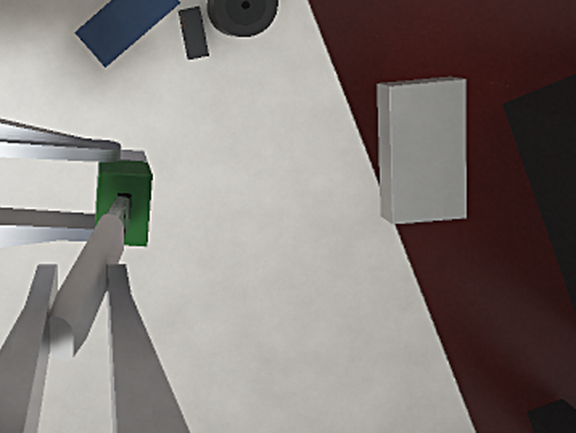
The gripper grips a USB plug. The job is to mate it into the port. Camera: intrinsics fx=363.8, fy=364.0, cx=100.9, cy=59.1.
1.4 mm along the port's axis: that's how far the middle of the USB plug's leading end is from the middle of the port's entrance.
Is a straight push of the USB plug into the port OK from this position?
Not yet. Tilt the USB plug's tail end 21° right and 3° to the near side, pivoting on its tip. Turn it 3° clockwise, as seen from its tail end. Then guide it straight in.

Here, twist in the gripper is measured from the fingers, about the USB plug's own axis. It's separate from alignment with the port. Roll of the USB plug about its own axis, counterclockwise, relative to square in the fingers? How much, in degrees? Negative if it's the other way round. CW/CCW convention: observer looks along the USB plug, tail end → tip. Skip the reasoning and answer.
1
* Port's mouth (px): [123, 210]
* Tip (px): [123, 212]
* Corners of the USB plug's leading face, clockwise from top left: [116, 195], [129, 197], [129, 229], [116, 226]
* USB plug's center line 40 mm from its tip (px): [76, 306]
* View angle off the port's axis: 28°
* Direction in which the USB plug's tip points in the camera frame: [0.34, -0.19, 0.92]
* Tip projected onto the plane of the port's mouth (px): [122, 210]
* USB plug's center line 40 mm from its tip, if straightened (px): [134, 299]
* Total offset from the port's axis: 0.2 mm
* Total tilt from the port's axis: 21°
